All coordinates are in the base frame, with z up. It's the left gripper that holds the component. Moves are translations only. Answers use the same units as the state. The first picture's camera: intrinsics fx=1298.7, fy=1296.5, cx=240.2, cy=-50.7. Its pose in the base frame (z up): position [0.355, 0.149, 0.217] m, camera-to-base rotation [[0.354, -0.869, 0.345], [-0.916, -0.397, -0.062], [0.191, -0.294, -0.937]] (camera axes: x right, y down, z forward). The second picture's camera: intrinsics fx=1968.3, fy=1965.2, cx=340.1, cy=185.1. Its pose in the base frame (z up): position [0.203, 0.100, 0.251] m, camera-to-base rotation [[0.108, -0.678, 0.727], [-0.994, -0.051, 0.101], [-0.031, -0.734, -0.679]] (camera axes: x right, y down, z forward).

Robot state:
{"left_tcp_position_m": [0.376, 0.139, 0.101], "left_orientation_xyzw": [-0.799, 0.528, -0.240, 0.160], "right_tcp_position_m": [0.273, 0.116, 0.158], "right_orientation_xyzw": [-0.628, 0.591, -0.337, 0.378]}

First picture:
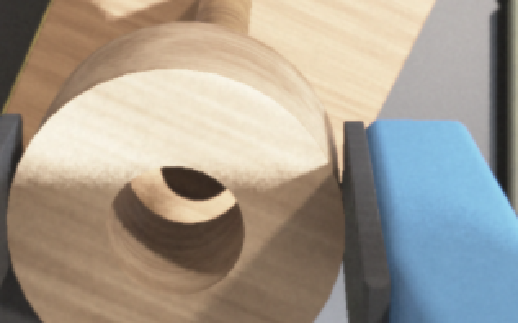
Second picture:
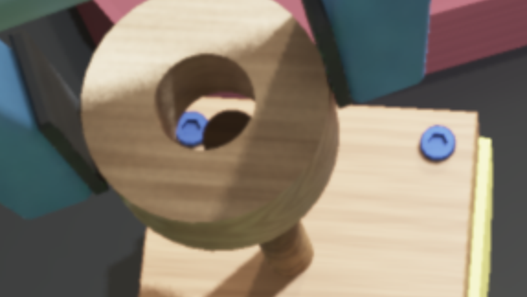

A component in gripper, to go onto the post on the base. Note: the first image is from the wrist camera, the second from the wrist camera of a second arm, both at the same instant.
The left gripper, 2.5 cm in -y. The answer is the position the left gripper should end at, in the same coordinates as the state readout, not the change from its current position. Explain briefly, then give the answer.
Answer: Now at [0.376, 0.139, 0.101]
Move by [0.000, -0.025, 0.000]
x: 0.376 + 0.000 = 0.376
y: 0.139 - 0.025 = 0.114
z: 0.101 + 0.000 = 0.101
Answer: [0.376, 0.114, 0.101]
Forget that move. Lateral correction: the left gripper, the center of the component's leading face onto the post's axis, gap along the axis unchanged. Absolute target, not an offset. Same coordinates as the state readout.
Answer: [0.376, 0.138, 0.101]
